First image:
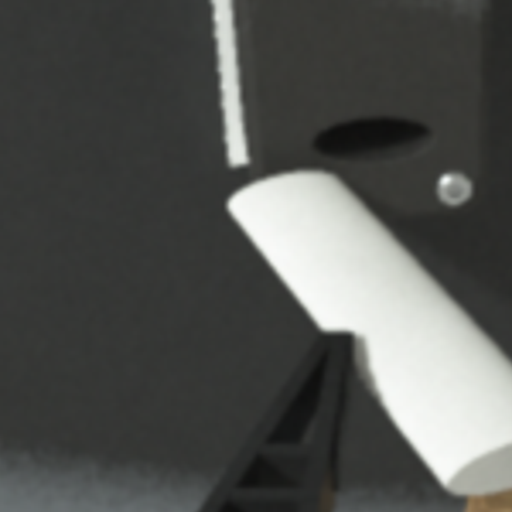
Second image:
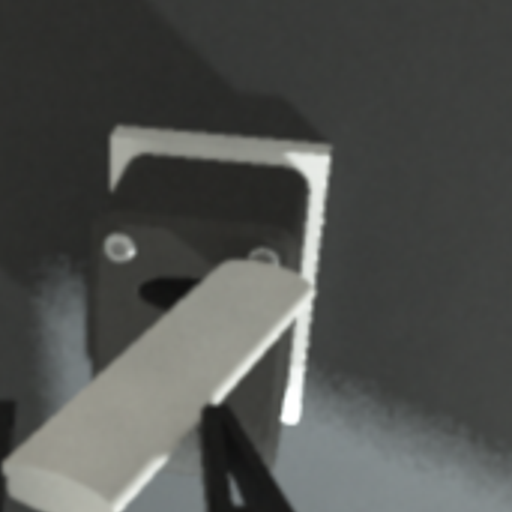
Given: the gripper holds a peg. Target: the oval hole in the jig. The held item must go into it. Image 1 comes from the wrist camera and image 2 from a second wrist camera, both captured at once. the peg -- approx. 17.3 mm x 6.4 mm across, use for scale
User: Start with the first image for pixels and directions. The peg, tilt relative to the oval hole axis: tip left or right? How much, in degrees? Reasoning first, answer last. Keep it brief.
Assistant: Tip at [286, 195]
50 mm back along its center line: [437, 370]
If it were straight, that would be at [323, 387]
The difference has a component of 114.0 px right
At about 8.48 px/mm, that's 114.0 / 8.48 = 13.4 mm
Its tail end leans asin(13.4 / 50) = 16° that way, so its tip points left
=> 16° left
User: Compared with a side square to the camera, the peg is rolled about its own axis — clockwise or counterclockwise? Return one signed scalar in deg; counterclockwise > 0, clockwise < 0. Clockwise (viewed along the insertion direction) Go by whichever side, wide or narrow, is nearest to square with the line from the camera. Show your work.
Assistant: Across its tip, its midline runs from [230, 206] to [340, 184]
Square to the camera, that would run from [242, 233] to [330, 157]
So it's rolled about 33° clockwise
=> -33
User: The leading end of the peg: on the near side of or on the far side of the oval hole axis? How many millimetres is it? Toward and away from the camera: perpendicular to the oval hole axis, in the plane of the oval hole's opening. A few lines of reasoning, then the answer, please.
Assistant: The first image: tip at [286, 195], oval hole at [374, 141]
The second image: tip at [265, 281], oval hole at [187, 296]
Let g be the gap along the axis, d the offset away from the first image's camera, and s the offset to the right in the first image
s ≈ -14.3 mm
In the first image it looks 3.4 mm out along the axis: 0.42 g + 0.9 d + 0.07 s = 3.4
In the second image it looks -6.6 mm out along the axis: 0.45 g - 0.8 d + 0.39 s = -6.6
Solving: g = 3.5 mm, d = 3.3 mm
=> 3.3 mm to the far side
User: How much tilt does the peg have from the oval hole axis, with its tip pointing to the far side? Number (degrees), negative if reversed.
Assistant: -4
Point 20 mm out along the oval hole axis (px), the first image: [394, 203]
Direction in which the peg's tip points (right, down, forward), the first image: [-0.46, -0.56, 0.69]
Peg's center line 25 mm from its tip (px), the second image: [203, 343]
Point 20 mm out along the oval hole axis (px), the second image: [167, 351]
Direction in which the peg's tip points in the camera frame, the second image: [0.45, -0.52, 0.72]
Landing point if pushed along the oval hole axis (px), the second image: [267, 272]
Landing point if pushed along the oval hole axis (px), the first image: [284, 184]
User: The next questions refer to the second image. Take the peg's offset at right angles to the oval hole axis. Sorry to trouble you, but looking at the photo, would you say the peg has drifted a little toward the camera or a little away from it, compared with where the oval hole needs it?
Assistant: toward
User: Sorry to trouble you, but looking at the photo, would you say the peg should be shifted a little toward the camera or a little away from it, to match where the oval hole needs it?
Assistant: away
